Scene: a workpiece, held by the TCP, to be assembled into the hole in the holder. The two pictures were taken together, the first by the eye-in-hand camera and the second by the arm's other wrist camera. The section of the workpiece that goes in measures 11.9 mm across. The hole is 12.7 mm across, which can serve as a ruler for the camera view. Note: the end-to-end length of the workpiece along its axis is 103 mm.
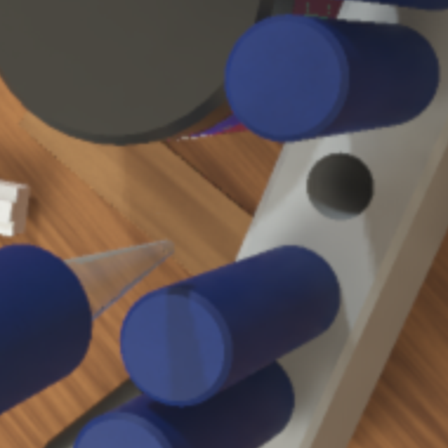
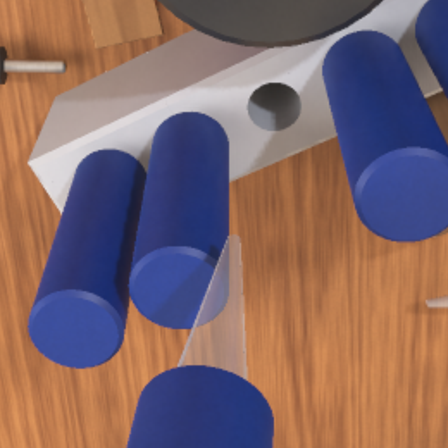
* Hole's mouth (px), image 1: (339, 186)
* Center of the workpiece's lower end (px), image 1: (167, 247)
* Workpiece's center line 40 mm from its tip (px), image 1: (38, 309)
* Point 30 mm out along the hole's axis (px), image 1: (290, 199)
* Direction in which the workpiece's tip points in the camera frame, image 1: [0.55, -0.18, 0.82]
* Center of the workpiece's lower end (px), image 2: (233, 240)
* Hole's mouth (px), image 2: (274, 107)
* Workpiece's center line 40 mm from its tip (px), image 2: (207, 404)
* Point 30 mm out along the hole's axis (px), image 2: (280, 165)
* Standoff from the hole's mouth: 62.6 mm
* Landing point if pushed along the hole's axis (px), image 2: (232, 98)
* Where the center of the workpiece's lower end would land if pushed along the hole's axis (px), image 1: (292, 210)
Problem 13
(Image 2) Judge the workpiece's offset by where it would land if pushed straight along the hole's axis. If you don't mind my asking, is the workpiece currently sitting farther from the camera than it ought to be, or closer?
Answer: closer
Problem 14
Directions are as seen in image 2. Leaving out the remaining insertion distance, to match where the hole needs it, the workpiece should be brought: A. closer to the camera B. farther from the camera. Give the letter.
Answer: B
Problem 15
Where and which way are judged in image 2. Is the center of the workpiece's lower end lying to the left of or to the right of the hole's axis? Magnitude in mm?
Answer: Left, 9.8 mm
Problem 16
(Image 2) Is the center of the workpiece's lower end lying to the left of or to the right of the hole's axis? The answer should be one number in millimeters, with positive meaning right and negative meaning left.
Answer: -9.8
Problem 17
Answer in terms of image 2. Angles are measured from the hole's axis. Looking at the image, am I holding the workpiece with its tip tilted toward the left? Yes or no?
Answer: No
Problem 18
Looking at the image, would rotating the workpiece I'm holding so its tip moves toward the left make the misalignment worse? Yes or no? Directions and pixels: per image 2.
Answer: No
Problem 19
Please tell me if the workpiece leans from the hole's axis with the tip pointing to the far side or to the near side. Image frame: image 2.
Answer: Near side
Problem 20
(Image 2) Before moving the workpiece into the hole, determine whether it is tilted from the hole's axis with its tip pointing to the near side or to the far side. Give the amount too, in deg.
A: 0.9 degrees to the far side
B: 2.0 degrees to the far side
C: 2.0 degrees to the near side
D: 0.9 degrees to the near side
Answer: C
